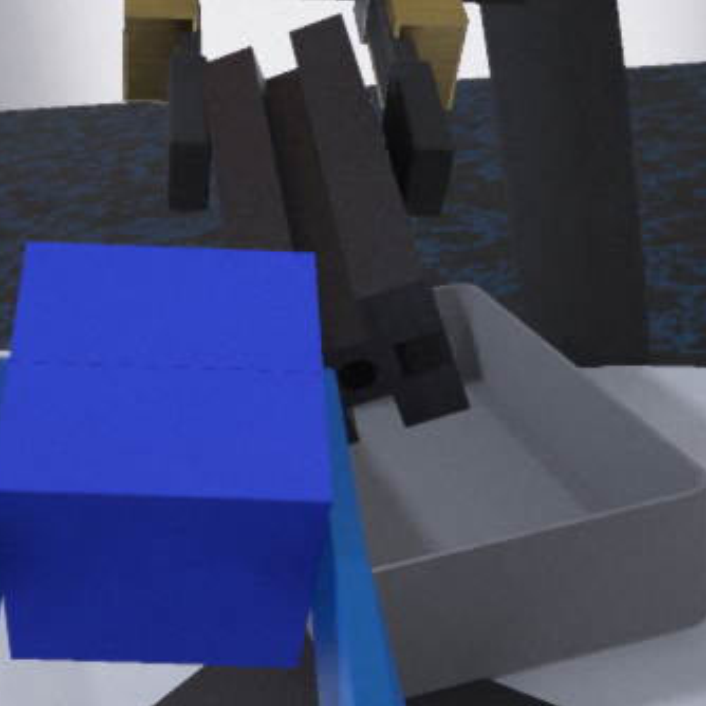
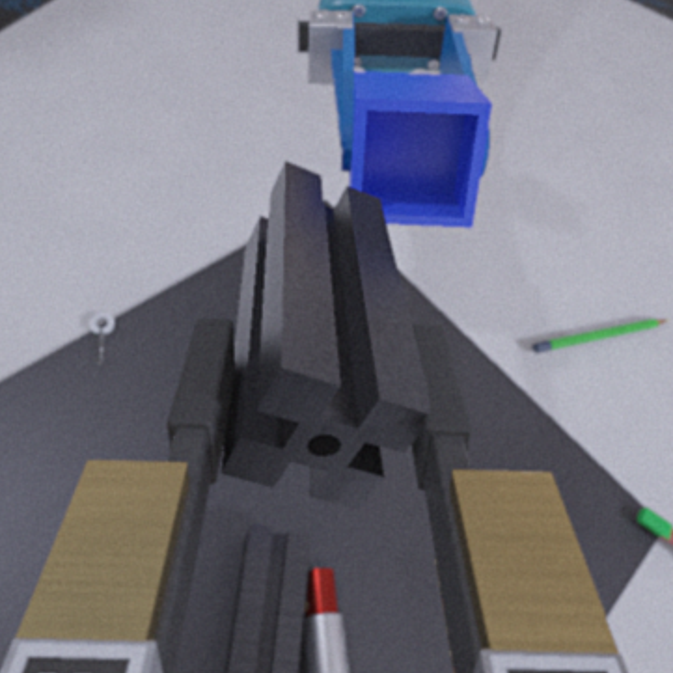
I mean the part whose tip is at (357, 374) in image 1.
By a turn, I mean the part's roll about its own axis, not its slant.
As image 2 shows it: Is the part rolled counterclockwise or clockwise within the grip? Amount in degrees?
clockwise, 23 degrees
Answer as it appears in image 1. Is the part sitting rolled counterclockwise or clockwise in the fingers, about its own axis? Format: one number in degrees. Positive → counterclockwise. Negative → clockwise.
23
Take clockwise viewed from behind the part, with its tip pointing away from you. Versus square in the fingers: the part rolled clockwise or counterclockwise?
clockwise
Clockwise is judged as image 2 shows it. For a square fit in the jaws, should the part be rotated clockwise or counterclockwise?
counterclockwise
